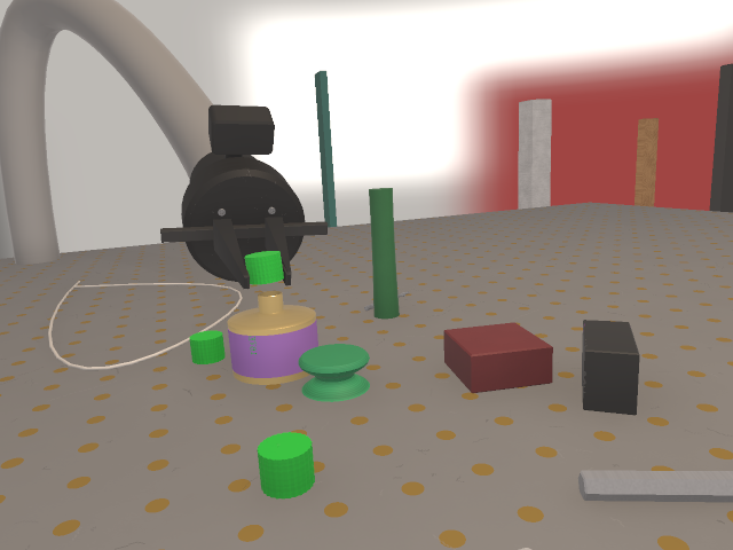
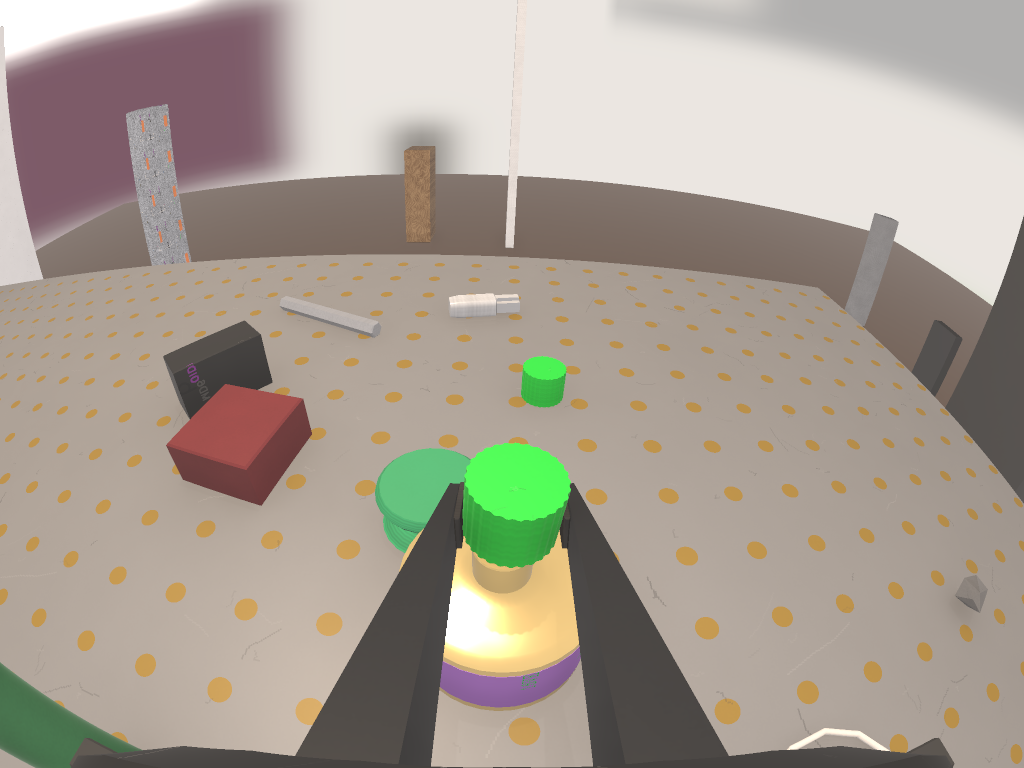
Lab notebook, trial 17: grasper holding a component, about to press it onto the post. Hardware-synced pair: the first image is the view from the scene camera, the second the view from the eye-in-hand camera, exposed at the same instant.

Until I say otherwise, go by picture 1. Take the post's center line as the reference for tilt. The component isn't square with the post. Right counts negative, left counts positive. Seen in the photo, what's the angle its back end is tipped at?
3°
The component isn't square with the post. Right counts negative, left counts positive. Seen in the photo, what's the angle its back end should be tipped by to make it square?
-3°
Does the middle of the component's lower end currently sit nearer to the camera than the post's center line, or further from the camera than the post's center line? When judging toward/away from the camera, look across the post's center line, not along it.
further
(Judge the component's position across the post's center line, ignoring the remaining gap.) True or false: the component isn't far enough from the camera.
False
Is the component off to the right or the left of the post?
It's off to the left.
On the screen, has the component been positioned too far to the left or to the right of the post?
It has been positioned too far to the left.
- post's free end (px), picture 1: (269, 293)
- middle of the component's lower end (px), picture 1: (266, 280)
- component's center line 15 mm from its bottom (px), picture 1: (262, 255)
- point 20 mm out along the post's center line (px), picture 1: (266, 260)
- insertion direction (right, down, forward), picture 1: [0.05, 0.98, 0.21]
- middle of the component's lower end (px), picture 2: (509, 528)
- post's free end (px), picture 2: (503, 544)
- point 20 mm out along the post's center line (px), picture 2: (507, 485)
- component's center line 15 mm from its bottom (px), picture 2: (517, 481)
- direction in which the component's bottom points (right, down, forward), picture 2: [-0.11, 0.81, 0.58]
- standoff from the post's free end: 0.8 cm
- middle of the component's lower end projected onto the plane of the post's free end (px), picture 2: (508, 549)
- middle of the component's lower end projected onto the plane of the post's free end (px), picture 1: (267, 293)
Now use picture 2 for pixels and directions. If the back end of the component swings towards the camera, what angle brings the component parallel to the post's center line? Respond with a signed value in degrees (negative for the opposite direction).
-1
